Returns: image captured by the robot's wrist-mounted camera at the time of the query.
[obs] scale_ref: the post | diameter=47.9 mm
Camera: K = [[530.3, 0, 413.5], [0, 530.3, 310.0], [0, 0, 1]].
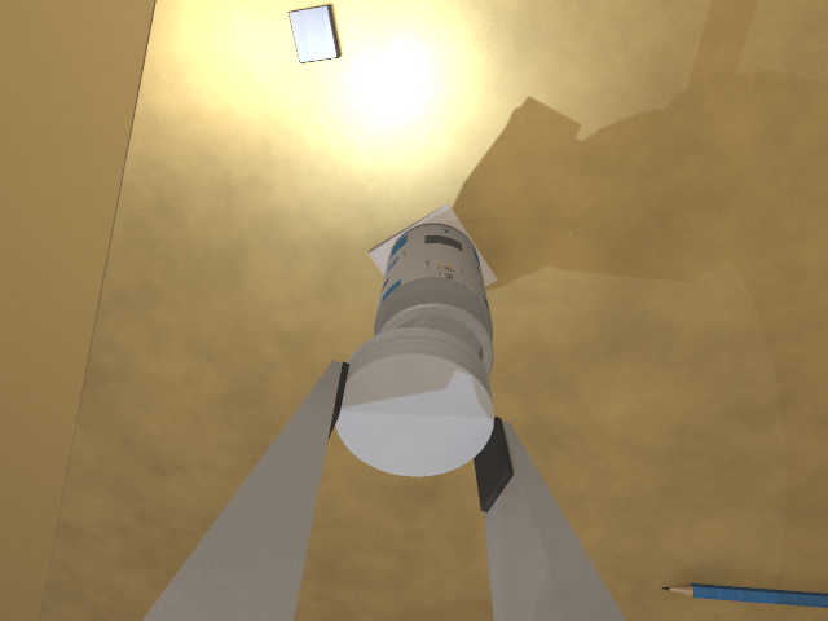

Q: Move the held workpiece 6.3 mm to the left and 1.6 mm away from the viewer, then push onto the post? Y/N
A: No. That move goes the wrong way. Swing the held workpiece's rear end 4 deg toward the viewer, pivoting on its leading end. Shift the held workpiece 6.3 mm to the right and 1.6 mm away from the viewer. Then slide it straight on.
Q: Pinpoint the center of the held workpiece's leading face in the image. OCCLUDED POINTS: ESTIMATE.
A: [415, 389]
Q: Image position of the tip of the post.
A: [433, 359]
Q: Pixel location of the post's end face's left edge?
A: [375, 357]
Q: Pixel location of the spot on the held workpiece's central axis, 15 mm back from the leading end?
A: [413, 418]
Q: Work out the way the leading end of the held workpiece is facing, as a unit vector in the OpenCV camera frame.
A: [0.04, -0.50, 0.86]
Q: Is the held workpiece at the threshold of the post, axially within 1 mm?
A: no
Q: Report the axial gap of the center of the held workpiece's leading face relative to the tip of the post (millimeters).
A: 23.8 mm
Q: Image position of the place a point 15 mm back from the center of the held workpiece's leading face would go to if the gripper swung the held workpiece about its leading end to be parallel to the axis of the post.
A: [413, 416]
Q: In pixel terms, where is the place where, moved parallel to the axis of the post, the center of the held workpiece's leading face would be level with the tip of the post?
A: [417, 355]
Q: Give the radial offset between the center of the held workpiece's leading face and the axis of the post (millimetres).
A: 6.5 mm
